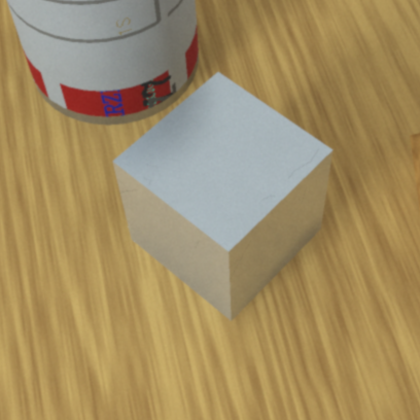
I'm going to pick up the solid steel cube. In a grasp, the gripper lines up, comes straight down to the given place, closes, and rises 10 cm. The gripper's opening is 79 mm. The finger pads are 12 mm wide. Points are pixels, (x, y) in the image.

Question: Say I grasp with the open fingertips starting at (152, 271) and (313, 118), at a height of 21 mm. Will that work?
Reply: Yes.
